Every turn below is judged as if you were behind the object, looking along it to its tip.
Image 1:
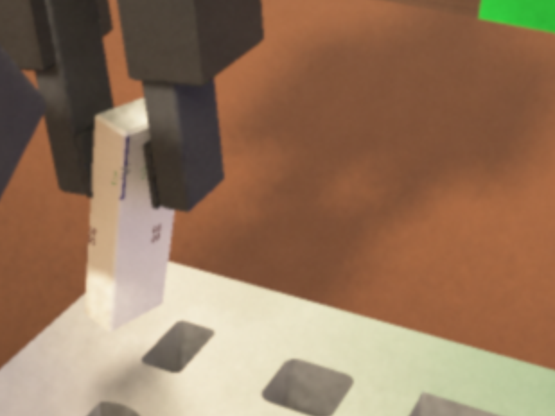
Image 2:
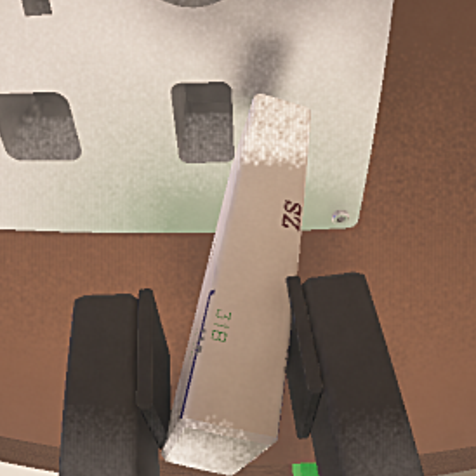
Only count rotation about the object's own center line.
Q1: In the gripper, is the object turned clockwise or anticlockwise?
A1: Clockwise
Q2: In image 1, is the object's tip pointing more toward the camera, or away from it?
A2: Away
